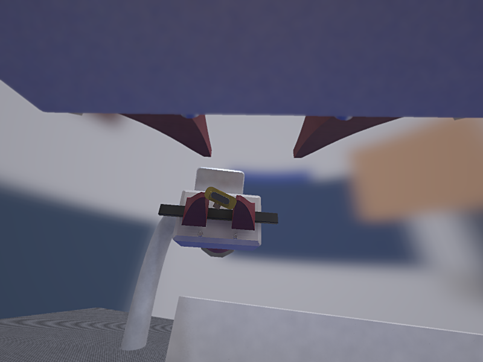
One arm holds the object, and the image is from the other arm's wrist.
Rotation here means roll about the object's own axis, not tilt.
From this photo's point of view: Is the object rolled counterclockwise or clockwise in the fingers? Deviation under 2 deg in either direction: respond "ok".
Clockwise
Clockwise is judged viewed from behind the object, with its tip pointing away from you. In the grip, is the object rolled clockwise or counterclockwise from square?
Counterclockwise
